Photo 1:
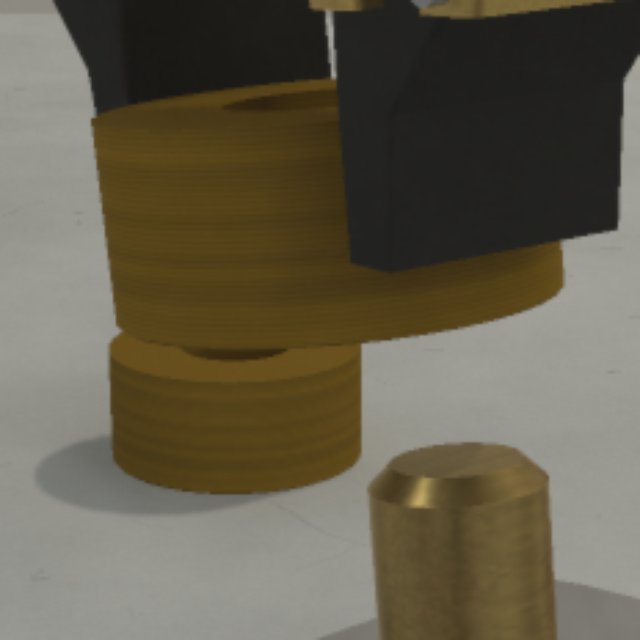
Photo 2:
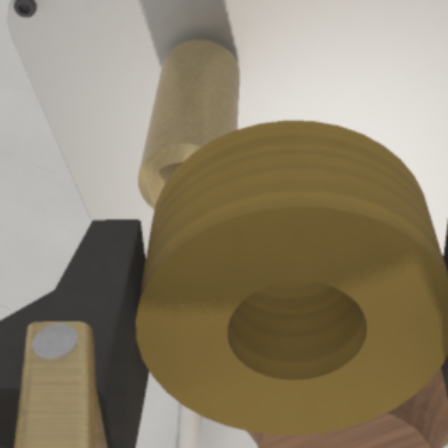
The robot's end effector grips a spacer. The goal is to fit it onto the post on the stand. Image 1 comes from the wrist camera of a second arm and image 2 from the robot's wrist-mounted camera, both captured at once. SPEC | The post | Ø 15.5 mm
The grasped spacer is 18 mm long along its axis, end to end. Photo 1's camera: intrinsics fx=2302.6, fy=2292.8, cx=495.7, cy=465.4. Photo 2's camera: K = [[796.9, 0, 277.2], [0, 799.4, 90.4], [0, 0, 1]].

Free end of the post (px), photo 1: (456, 459)
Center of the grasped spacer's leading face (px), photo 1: (341, 301)
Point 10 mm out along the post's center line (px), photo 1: (449, 345)
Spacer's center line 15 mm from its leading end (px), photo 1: (325, 134)
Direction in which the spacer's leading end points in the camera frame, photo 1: [0.08, 0.96, 0.25]
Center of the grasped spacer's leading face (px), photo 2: (290, 235)
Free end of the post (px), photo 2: (185, 191)
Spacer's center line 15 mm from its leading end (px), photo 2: (295, 313)
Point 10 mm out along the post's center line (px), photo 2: (179, 234)
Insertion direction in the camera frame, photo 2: [-0.01, -0.53, 0.85]
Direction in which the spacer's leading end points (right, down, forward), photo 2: [-0.03, -0.51, 0.86]
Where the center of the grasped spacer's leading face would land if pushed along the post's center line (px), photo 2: (288, 184)
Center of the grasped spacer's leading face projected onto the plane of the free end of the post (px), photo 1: (351, 429)
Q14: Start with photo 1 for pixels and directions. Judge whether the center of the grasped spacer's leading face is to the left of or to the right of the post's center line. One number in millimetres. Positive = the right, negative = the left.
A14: -9.0
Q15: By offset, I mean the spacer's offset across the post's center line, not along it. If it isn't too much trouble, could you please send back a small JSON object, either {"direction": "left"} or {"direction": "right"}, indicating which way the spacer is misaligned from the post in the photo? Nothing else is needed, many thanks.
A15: {"direction": "left"}
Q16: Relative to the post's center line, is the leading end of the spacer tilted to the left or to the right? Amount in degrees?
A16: Right, 1 deg
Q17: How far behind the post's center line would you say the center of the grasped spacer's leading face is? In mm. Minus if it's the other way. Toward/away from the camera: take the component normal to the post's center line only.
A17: 13.6
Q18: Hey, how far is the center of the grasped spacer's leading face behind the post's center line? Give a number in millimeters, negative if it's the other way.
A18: 13.6
